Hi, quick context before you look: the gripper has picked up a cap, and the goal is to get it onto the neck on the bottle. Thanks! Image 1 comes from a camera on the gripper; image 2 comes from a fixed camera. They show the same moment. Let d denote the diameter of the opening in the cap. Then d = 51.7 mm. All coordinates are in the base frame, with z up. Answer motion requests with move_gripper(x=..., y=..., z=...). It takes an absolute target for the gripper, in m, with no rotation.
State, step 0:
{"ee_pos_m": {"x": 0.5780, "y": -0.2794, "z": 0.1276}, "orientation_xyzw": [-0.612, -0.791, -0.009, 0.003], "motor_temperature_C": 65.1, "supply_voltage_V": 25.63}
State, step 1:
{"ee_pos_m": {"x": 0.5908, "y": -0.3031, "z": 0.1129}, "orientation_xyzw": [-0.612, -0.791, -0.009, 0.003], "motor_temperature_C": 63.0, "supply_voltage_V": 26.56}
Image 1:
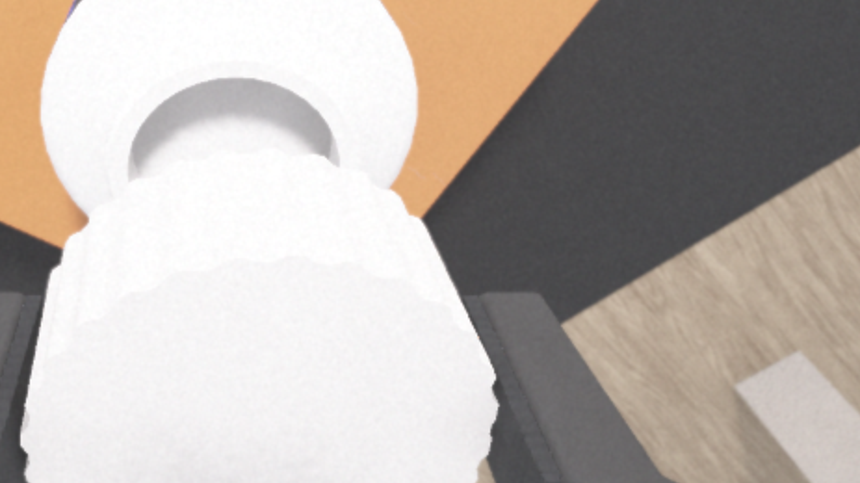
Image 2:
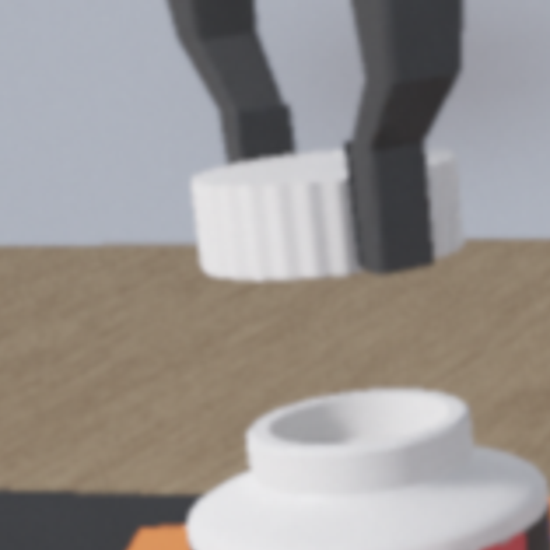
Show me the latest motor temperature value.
63.0 C

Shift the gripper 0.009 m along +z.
move_gripper(x=0.5908, y=-0.3031, z=0.1219)

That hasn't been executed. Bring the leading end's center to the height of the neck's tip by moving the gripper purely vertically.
move_gripper(x=0.5908, y=-0.3031, z=0.0754)

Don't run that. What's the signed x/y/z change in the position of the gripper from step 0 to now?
{"x": 0.0128, "y": -0.0237, "z": -0.0147}
